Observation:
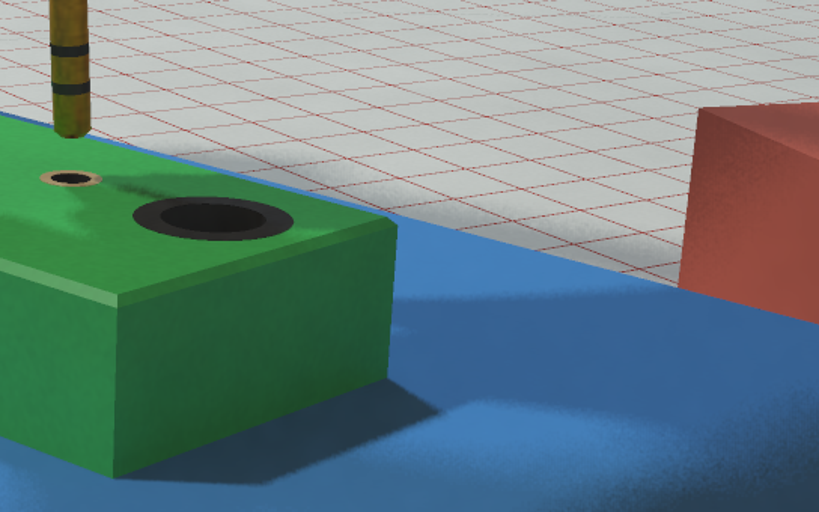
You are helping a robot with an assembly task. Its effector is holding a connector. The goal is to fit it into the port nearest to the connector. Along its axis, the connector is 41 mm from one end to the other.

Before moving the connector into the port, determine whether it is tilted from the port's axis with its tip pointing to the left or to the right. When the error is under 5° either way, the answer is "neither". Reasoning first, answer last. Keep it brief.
Tip at [72, 134]
10 mm back along its center line: [69, 27]
If it were straight, that would be at [74, 26]
The difference has a component of 5.6 px to the left
At about 11.12 px/mm, that's 5.6 / 11.12 = 0.5 mm
Its back end leans asin(0.5 / 10) = 3° that way, so its tip points to the right
So: neither
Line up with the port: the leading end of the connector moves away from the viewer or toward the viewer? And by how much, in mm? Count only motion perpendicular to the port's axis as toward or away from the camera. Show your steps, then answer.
Tip at [72, 134], port at [71, 178]
Gap along the axis ≈ 4.1 mm
Pushed straight in, it lands at [71, 178]
Its miss has a component of 0.1 px away from the viewer
Scale that way ≈ 2.78 px/mm
Offset = 0.1 / 2.78 = 0.0 mm
So: 0.0 mm
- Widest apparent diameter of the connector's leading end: 26 px
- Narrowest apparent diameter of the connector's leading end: 8 px
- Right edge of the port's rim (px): [91, 179]
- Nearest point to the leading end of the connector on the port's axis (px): [71, 134]
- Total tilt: 4°
